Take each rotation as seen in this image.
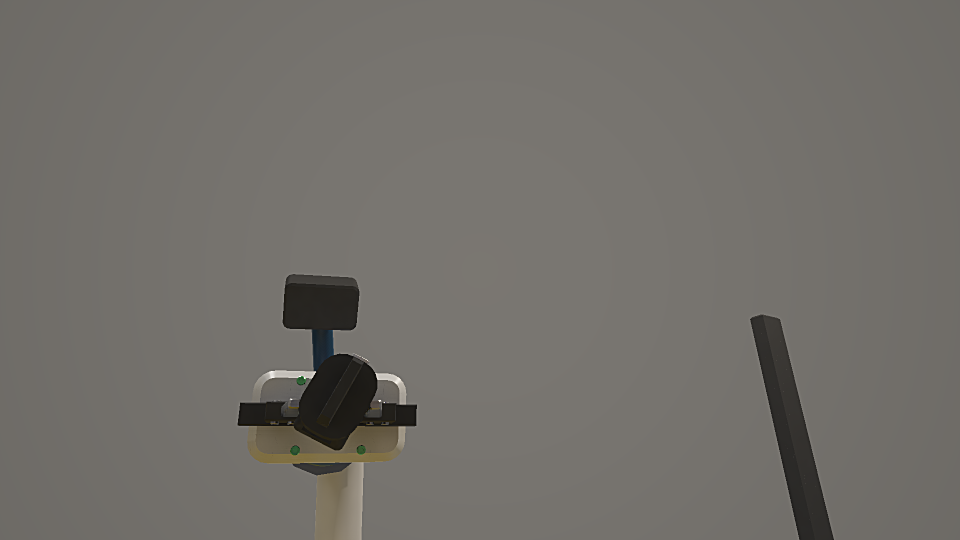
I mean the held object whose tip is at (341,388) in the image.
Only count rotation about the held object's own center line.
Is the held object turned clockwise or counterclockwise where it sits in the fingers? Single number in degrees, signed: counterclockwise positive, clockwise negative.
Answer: -27
